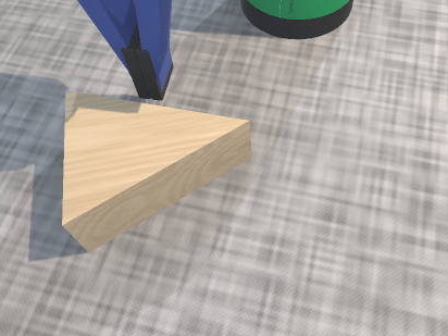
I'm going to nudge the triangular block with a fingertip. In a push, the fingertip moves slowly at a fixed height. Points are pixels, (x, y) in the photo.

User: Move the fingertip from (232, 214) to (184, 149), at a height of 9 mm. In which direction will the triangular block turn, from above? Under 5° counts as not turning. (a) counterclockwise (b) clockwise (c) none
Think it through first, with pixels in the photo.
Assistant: In the photo, it goes mostly up.
The center of mass is at (136, 160). Projected to the push's height, it's at (139, 166).
The push's line passes right of the center of mass.
Pushing up, right of the center of mass, turns it counterclockwise.
Answer: a
